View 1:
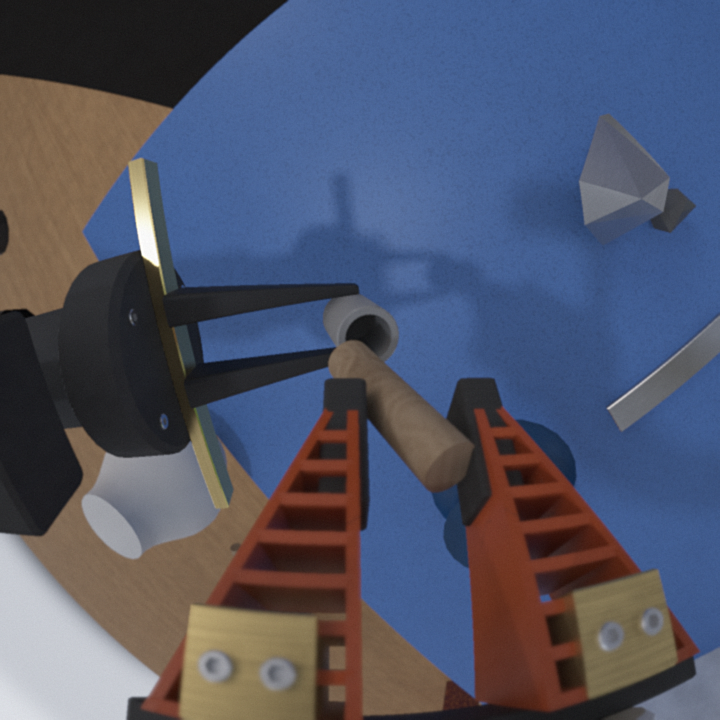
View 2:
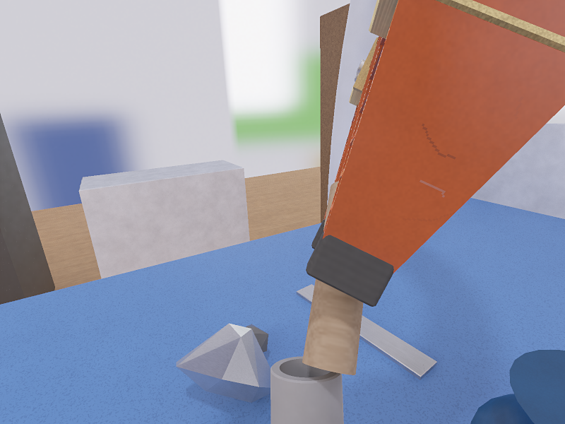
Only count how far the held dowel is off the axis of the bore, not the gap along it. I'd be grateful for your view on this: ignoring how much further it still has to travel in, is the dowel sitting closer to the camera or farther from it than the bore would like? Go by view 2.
closer
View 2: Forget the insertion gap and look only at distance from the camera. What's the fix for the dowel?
Move it away from the camera.
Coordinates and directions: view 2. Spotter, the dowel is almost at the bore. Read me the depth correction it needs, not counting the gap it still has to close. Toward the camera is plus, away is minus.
-6.2 mm
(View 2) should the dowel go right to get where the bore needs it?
no
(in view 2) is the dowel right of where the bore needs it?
yes
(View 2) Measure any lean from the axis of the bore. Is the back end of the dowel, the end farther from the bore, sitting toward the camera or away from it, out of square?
Away from it
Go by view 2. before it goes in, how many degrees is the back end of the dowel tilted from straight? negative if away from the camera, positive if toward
-14°
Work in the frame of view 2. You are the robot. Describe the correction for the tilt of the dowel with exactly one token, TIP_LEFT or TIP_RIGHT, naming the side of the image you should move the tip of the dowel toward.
TIP_RIGHT
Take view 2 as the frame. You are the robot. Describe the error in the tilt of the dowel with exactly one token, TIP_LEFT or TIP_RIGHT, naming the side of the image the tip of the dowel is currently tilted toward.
TIP_LEFT
